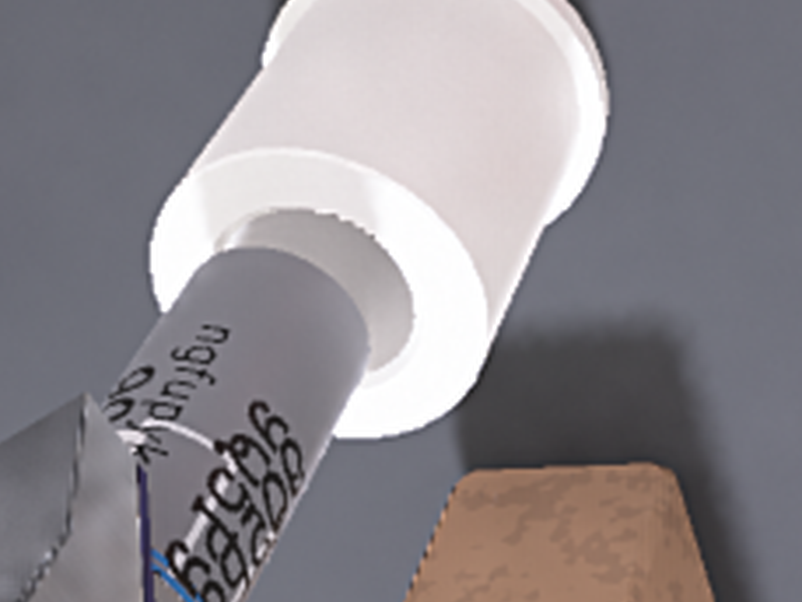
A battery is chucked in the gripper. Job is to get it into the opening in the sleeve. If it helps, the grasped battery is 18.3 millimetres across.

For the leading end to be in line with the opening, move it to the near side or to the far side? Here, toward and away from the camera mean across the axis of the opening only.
far side
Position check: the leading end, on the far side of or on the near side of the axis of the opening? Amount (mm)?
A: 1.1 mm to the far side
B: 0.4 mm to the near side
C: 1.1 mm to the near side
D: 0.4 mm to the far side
C
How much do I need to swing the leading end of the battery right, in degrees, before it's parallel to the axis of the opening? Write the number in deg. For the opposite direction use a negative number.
0
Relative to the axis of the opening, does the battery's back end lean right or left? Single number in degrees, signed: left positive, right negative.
0
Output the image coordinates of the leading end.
[275, 326]
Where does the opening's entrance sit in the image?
[312, 302]
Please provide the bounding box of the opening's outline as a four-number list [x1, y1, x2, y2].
[216, 215, 412, 384]
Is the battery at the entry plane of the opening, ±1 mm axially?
no
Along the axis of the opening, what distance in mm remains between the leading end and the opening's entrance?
6.6 mm
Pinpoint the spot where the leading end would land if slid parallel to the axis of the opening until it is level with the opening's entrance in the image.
[300, 285]
